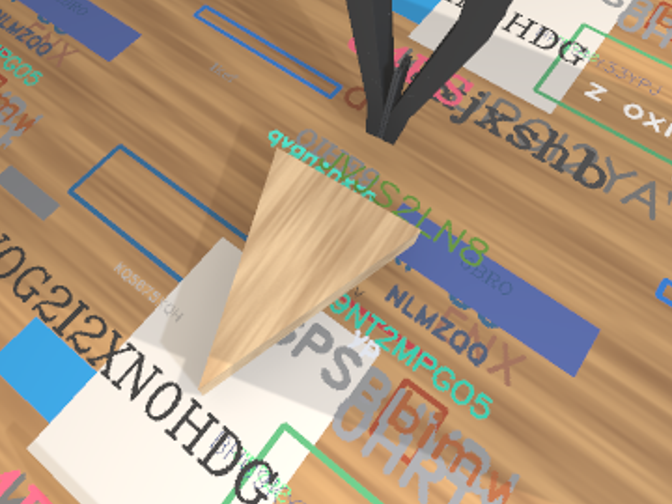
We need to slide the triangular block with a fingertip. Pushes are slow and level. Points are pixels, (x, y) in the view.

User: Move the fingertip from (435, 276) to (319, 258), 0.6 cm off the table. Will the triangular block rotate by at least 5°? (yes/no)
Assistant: yes
